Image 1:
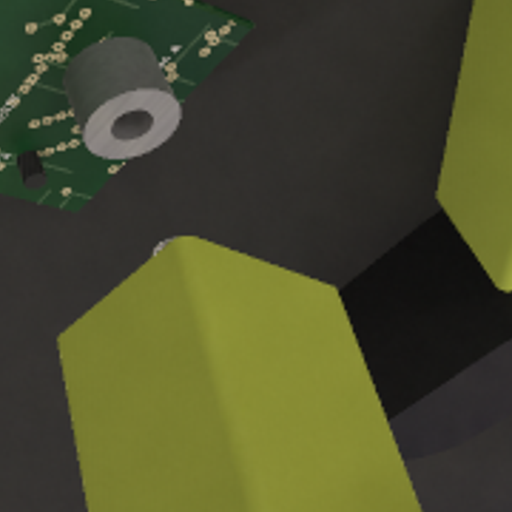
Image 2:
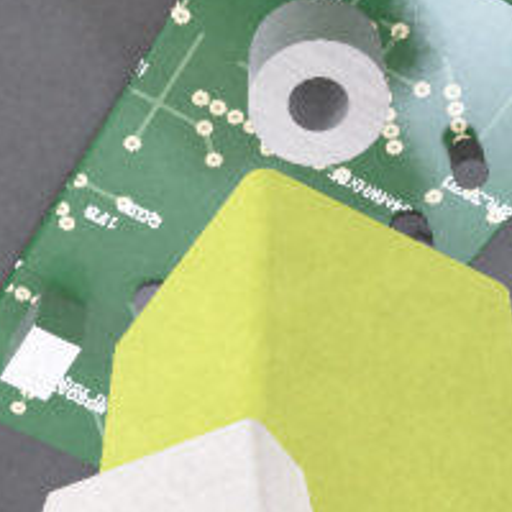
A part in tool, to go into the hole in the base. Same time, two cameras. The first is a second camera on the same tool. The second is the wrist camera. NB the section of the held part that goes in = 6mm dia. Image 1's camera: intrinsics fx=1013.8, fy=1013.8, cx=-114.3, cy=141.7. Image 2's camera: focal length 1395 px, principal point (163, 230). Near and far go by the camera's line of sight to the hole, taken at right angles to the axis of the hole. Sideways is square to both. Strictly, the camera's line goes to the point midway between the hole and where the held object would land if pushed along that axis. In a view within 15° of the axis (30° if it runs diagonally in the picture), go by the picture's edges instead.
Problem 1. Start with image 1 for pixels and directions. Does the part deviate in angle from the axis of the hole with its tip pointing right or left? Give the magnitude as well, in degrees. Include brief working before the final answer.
Tip at (175, 249)
30 mm back along its center line: (235, 467)
If it were straight, that would be at (267, 465)
The difference has a component of 30.1 px left
At about 9.32 px/mm, that's 30.1 / 9.32 = 3.2 mm
Its tail end leans asin(3.2 / 30) = 6° that way, so its tip points right
=> right, 6 degrees
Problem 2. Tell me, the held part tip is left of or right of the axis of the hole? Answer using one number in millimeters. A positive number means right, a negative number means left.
-1.3
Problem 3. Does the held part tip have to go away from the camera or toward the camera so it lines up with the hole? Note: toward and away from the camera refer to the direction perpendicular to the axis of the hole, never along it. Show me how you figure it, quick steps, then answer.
Image 1: tip at (175, 249), hole at (132, 125)
Image 2: tip at (305, 246), hole at (318, 104)
Let g be the gap along the axis, d the offset away from image 1's camera, and s the offset to the right in image 1
s ≈ -1.3 mm
In image 1 it looks 17.0 mm out along the axis: 0.77 g + 0.63 d = 17.0
In image 2 it looks -2.0 mm across the axis (right is positive): 0.95 d - 0.3 s = -2.0
Solving: g = 24.1 mm, d = -2.5 mm
=> away
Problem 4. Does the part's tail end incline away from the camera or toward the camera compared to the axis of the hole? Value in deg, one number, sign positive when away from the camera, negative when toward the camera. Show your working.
If it were straight, the part would be seen about 58° from end-on
It's seen about 55° from end-on
Its tail end leans 58 - 55 = 3° toward the camera, so its tip points away from the camera
=> -3
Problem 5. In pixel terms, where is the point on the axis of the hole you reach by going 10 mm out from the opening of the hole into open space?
(154, 175)
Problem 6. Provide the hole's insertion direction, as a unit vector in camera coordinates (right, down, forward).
[-0.15, -0.72, 0.68]
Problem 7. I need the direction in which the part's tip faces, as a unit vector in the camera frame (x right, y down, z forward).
[-0.03, -0.73, 0.69]
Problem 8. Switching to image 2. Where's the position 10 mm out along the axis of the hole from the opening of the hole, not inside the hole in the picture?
(321, 151)
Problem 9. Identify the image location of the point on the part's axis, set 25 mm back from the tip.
(307, 455)
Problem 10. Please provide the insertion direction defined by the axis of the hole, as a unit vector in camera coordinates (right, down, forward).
[0.07, -0.53, 0.84]
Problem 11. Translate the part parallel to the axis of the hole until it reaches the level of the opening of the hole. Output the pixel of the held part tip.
(300, 122)
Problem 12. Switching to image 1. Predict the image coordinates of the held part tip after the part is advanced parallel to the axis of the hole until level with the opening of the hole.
(119, 118)
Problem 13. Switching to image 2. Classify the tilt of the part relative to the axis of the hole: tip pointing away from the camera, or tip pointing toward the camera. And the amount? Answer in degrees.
toward, 7 degrees
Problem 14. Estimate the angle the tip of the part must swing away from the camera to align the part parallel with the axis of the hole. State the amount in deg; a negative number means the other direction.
7
